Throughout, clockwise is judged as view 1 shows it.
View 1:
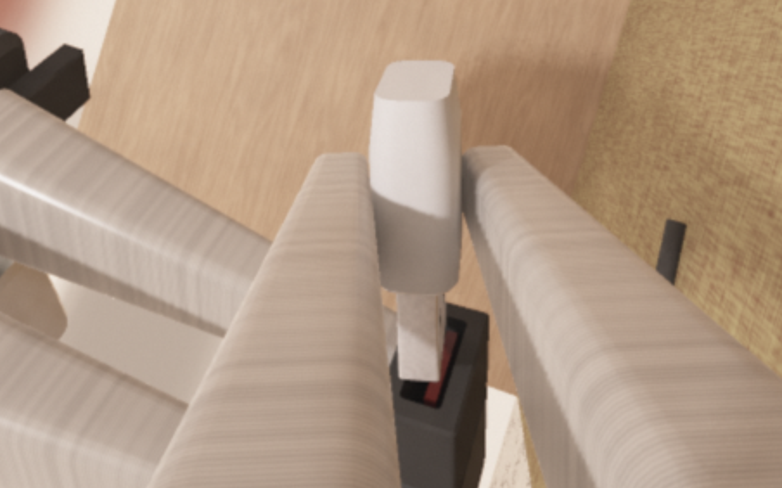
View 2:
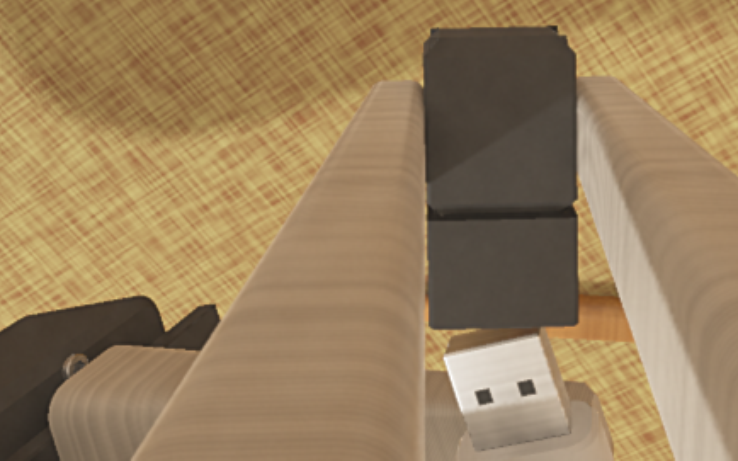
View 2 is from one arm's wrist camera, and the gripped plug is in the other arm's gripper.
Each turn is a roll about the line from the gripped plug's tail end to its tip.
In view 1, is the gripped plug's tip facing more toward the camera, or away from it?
Away

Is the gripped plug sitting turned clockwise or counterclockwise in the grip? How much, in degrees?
Clockwise, 11.0°
